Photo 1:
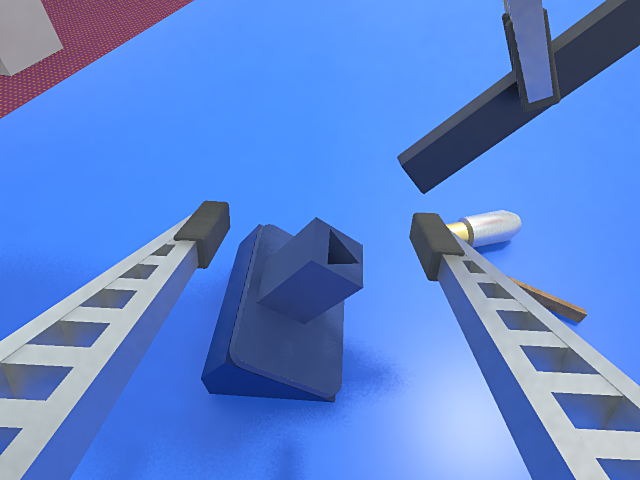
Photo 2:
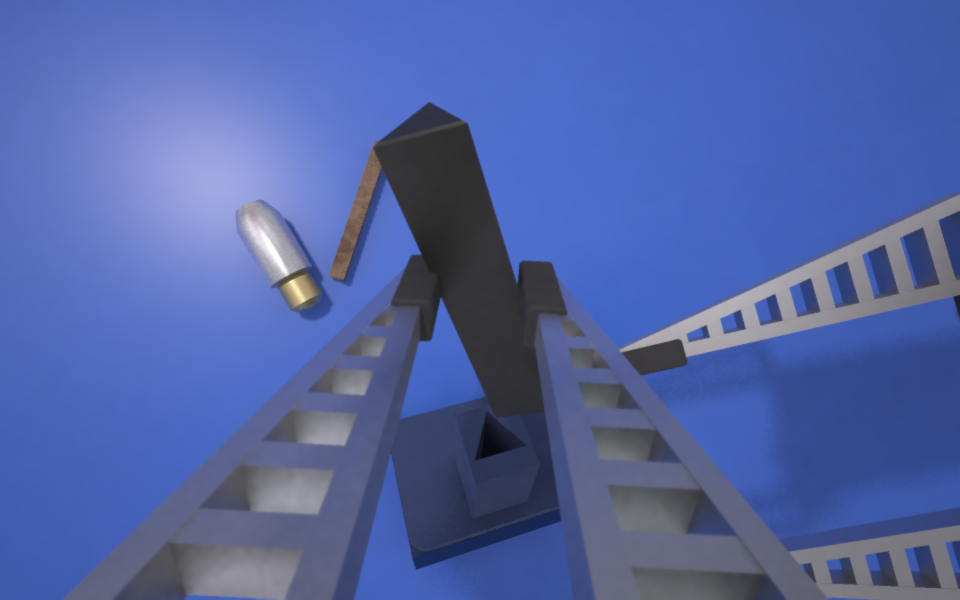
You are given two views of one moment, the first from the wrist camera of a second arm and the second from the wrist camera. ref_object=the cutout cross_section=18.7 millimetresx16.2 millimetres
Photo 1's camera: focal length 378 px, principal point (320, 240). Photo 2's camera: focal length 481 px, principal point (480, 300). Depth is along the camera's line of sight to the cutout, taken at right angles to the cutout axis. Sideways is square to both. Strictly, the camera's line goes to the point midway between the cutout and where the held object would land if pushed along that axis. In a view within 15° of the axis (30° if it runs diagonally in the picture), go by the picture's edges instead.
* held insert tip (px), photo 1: (406, 172)
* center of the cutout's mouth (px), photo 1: (339, 251)
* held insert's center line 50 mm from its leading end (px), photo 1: (563, 59)
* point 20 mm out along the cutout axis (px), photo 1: (374, 225)
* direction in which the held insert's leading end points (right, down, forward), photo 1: [-0.77, 0.56, 0.31]
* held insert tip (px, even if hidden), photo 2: (525, 400)
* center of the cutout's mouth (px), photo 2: (496, 438)
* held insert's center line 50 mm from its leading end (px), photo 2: (470, 250)
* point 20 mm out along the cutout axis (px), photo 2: (500, 411)
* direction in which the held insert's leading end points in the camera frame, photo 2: [0.28, 0.72, 0.64]
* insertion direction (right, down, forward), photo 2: [-0.04, 0.64, 0.77]
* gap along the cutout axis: 44.4 mm
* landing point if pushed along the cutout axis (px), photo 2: (510, 464)
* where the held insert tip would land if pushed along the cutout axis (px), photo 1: (319, 243)
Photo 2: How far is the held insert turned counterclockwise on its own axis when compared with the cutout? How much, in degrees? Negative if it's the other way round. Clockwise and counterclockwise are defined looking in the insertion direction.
-20
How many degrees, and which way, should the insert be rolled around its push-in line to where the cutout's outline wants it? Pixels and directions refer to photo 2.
20° counterclockwise.
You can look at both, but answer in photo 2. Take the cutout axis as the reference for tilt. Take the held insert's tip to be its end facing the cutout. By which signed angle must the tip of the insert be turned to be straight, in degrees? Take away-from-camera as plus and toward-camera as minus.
+4°
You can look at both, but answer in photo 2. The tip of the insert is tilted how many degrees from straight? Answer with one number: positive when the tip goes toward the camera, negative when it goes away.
+4°
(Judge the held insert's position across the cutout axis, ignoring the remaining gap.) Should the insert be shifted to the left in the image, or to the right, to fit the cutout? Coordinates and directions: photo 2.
It should be shifted to the left.
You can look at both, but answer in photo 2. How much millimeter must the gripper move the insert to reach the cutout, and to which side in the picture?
6.5 mm to the left
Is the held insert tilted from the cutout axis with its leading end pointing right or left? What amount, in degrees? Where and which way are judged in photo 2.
right, 20°
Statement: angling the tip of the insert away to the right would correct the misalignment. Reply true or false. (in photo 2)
false
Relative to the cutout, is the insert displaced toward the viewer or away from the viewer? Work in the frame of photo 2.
Toward the viewer
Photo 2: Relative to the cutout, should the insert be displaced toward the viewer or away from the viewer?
Away from the viewer
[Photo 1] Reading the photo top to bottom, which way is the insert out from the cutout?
Toward the top
